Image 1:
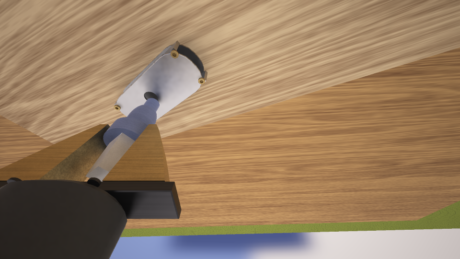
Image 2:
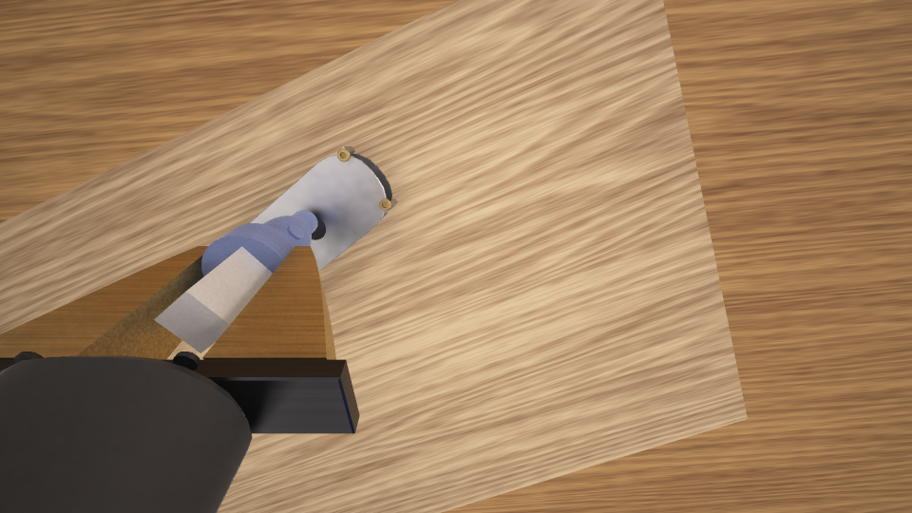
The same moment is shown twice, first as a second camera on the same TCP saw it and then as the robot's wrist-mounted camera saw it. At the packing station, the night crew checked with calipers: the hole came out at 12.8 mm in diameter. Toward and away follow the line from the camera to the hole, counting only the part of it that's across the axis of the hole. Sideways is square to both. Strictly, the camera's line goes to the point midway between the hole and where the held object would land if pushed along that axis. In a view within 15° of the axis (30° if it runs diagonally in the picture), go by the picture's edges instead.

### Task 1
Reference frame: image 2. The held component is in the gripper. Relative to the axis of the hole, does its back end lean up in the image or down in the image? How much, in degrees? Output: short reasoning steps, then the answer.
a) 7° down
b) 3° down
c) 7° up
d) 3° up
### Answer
Leading end at (305, 221)
50 mm back along its center line: (256, 266)
If it were straight, that would be at (251, 249)
The difference has a component of 17.3 px down in the image
At about 2.79 px/mm, that's 17.3 / 2.79 = 6.2 mm
Its back end leans asin(6.2 / 50) = 7° that way, so its leading end points up in the image
Final answer: a

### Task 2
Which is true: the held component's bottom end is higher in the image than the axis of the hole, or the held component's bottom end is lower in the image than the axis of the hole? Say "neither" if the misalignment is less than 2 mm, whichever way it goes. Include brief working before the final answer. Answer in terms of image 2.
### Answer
Leading end at (305, 221), hole at (313, 228)
Gap along the axis ≈ 3.8 mm
Pushed straight in, it lands at (308, 219)
Its miss has a component of 9.9 px up in the image
Scale that way ≈ 2.01 px/mm
Offset = 9.9 / 2.01 = 4.9 mm
Final answer: Higher

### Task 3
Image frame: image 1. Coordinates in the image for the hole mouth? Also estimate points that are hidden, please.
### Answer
(150, 97)

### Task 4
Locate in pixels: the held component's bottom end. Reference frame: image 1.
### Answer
(153, 103)

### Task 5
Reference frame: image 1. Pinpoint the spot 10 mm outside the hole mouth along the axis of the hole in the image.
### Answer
(147, 103)

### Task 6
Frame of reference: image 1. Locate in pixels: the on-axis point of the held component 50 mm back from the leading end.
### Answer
(130, 137)

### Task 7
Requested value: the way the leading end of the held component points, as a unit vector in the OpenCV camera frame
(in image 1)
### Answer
[0.01, -0.64, 0.77]

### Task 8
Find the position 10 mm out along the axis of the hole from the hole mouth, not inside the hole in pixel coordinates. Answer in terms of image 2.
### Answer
(305, 232)

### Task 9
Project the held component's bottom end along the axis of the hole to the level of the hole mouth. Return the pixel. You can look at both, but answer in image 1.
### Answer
(154, 100)
